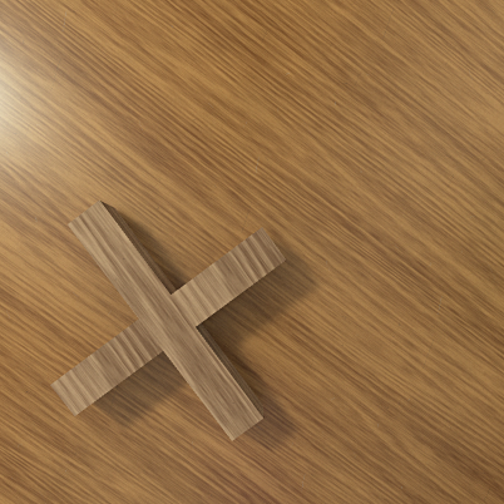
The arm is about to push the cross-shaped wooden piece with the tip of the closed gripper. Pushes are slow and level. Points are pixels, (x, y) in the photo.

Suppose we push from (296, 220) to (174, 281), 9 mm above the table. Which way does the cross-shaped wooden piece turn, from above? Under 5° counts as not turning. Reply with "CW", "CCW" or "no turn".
CCW
